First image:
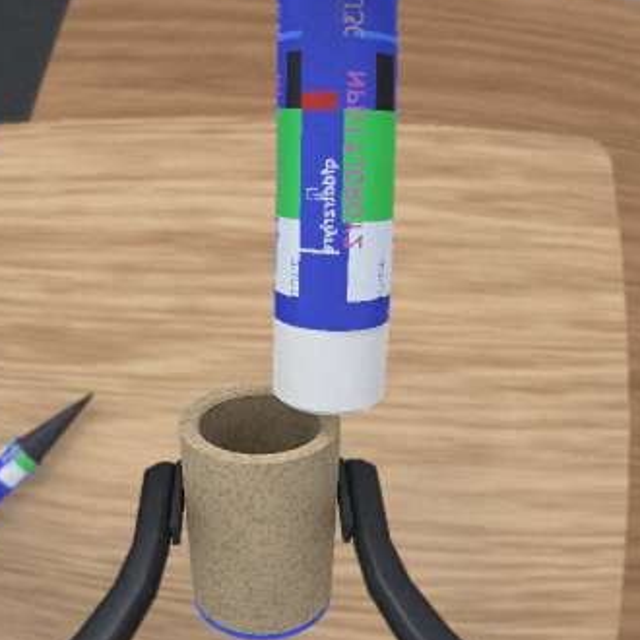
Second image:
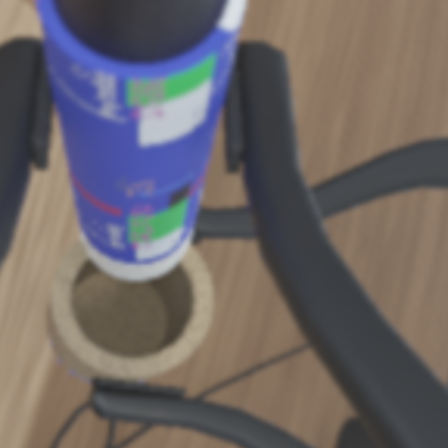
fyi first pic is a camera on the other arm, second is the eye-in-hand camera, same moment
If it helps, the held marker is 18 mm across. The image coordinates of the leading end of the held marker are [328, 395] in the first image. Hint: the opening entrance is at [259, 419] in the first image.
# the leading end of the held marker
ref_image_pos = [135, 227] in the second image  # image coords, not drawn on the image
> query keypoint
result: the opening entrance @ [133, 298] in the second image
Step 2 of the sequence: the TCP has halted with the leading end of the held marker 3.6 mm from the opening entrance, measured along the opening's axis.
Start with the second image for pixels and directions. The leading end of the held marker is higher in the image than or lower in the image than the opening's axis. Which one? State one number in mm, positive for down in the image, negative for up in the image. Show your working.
Leading end at [135, 227], opening at [133, 298]
Gap along the axis ≈ 3.6 mm
Pushed straight in, it lands at [133, 231]
Its miss has a component of 66.6 px up in the image
Scale that way ≈ 5.87 px/mm
Offset = 66.6 / 5.87 = 11.3 mm
Answer: -11.3
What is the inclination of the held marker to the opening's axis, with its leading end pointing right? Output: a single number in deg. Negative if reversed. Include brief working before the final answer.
Leading end at [135, 227]
50 mm back along its center line: [137, 135]
If it were straight, that would be at [177, 149]
The difference has a component of 39.2 px left
At about 8.31 px/mm, that's 39.2 / 8.31 = 4.7 mm
Its back end leans asin(4.7 / 50) = 5° that way, so its leading end points right
Answer: 5
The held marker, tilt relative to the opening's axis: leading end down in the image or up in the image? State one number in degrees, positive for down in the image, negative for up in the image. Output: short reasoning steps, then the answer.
Leading end at [135, 227]
50 mm back along its center line: [137, 135]
If it were straight, that would be at [177, 149]
The difference has a component of 14.2 px up in the image
At about 7.94 px/mm, that's 14.2 / 7.94 = 1.8 mm
Its back end leans asin(1.8 / 50) = 2° that way, so its leading end points down in the image
Answer: 2
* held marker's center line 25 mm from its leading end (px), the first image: [333, 243]
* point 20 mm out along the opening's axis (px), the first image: [257, 304]
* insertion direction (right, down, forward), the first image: [0.02, 0.94, 0.35]
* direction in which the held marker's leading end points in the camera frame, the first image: [-0.01, 0.97, 0.25]
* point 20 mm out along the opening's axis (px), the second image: [146, 281]
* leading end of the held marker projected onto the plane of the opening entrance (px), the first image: [327, 414]
